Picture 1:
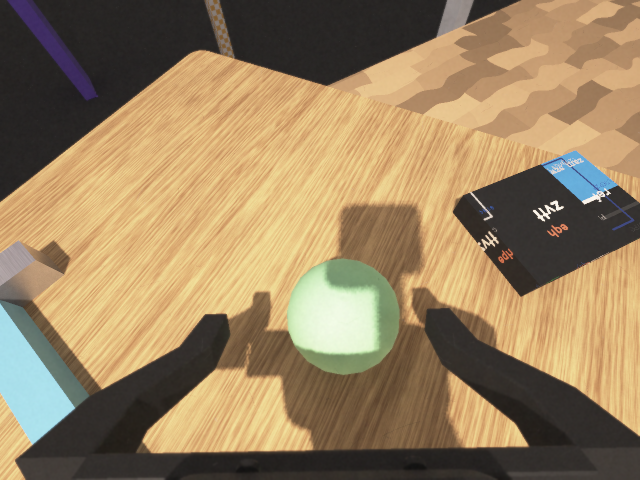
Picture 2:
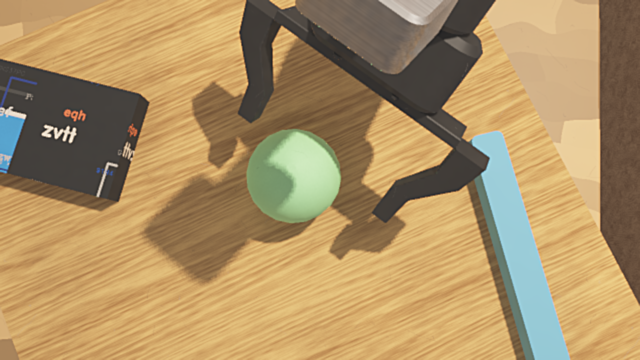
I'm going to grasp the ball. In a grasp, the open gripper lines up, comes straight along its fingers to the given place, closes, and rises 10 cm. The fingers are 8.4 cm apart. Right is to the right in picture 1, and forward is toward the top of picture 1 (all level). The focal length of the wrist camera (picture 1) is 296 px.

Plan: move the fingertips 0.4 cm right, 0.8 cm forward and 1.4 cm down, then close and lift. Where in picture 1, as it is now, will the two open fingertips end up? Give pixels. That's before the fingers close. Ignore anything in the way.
(247, 315) and (422, 311)

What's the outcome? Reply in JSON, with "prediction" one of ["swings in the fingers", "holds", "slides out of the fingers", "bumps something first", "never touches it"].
{"prediction": "holds"}

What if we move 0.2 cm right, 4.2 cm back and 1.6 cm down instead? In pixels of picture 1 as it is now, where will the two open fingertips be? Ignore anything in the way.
(229, 439) and (437, 435)

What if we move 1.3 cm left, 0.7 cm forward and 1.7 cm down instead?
(214, 319) and (385, 315)
